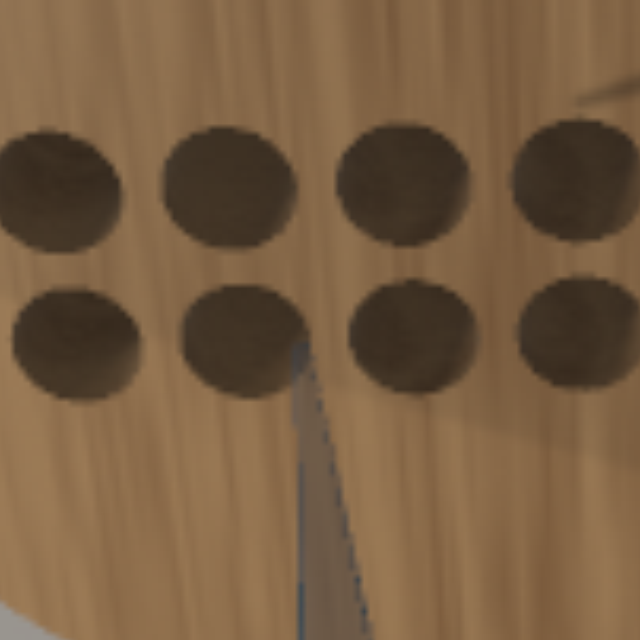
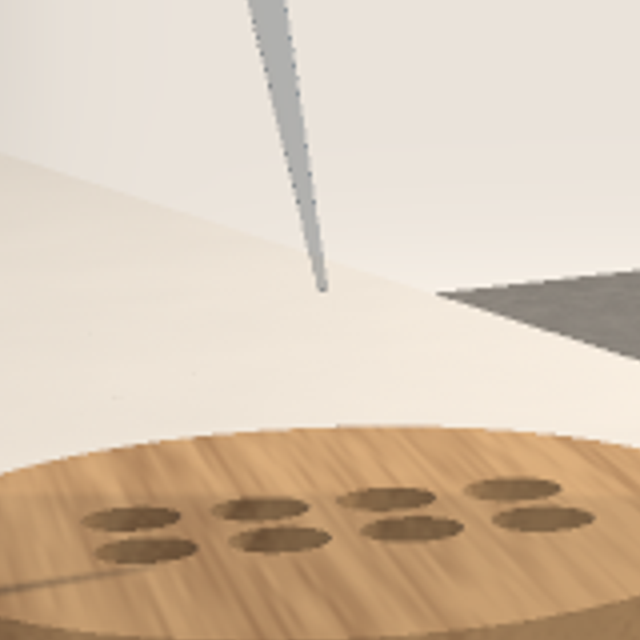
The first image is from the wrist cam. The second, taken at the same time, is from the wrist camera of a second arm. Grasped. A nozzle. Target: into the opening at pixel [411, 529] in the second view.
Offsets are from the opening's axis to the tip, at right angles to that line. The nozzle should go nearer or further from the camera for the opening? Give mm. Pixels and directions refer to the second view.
Further, 1.6 mm.
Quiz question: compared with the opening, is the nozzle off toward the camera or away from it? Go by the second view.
Toward it
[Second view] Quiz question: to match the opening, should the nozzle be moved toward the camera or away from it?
Away from it
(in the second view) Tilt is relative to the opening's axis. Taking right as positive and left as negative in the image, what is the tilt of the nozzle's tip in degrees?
8°
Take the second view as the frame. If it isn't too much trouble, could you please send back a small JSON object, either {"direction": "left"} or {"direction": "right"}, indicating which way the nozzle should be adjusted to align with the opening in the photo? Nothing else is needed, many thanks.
{"direction": "right"}
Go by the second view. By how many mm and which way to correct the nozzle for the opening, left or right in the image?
8.4 mm right
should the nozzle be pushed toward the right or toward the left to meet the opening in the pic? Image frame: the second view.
toward the right
